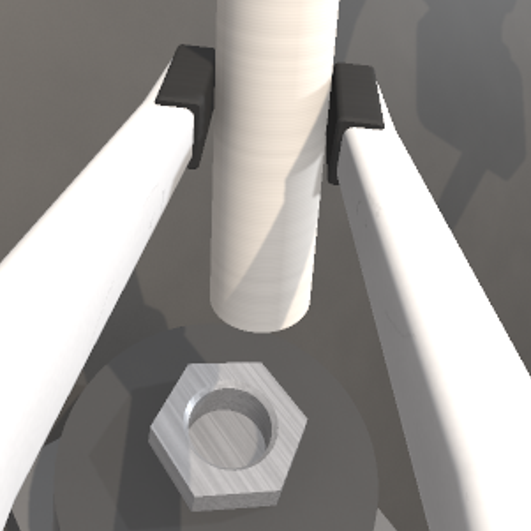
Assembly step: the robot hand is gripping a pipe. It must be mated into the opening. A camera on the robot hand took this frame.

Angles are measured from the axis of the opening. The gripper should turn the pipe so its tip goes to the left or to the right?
So the tip goes to the left.
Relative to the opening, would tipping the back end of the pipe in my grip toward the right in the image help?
Yes
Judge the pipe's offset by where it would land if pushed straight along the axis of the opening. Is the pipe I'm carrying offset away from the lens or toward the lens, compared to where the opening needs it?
It's offset toward the lens.
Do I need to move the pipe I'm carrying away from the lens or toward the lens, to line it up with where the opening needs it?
I need to move it away from the lens.
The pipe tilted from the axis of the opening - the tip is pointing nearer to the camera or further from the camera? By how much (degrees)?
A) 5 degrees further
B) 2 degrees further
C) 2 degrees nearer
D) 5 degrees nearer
D
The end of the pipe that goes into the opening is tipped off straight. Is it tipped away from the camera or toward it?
toward
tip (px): [260, 295]
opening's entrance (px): [231, 422]
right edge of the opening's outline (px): [272, 433]
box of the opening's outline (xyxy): [189, 385, 272, 464]
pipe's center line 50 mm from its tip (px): [272, 86]
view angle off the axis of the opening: 34 degrees
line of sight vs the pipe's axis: 49 degrees
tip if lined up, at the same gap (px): [264, 281]
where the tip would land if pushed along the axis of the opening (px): [226, 437]
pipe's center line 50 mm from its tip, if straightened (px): [305, 103]
